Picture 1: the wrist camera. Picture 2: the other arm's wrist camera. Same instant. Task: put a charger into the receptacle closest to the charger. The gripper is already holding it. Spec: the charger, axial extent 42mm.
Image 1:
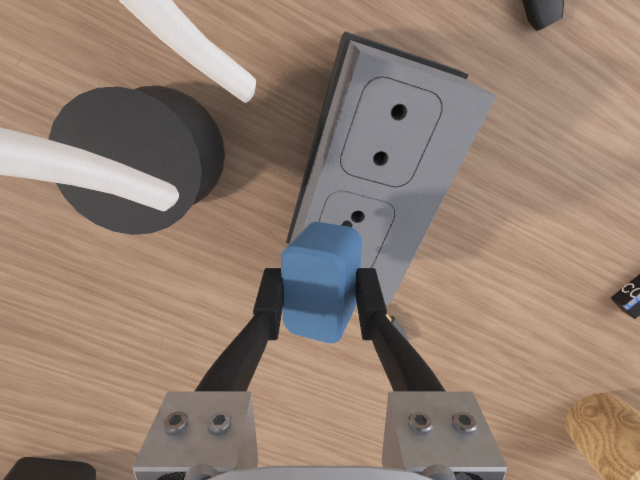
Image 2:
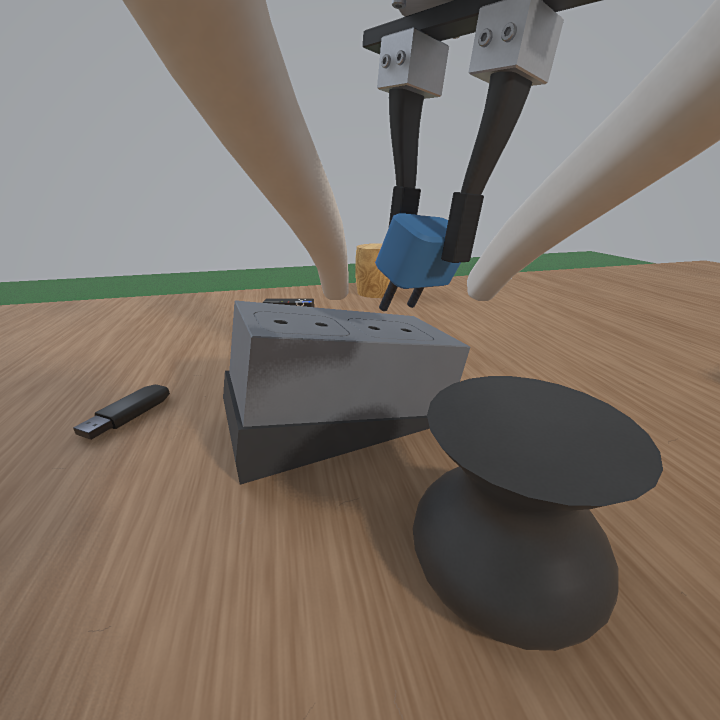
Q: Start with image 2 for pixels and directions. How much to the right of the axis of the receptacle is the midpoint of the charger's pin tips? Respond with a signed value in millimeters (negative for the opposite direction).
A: 0.7
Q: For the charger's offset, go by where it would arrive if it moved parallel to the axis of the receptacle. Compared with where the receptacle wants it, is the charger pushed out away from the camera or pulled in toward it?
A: Pulled in
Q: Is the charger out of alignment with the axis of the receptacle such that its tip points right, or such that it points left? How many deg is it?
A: Left, 11.3 degrees
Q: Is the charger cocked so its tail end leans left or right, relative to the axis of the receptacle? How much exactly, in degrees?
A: Right, 11.3 degrees
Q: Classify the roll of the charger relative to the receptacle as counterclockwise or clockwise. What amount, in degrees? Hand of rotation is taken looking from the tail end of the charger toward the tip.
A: Counterclockwise, 16.4 degrees
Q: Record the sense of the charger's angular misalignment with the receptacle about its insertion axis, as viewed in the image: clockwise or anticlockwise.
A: anticlockwise
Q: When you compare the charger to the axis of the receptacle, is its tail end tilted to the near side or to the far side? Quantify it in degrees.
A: Near side, 18.4 degrees
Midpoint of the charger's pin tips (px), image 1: (346, 245)
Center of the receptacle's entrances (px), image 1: (350, 234)
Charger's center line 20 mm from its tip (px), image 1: (331, 267)
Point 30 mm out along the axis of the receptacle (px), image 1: (357, 275)
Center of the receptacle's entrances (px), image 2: (390, 329)
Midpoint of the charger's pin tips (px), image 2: (397, 307)
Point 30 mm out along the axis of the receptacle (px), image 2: (403, 269)
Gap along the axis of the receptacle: 12.2 mm
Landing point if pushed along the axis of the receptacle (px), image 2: (391, 331)
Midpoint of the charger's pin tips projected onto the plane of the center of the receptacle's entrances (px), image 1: (344, 230)
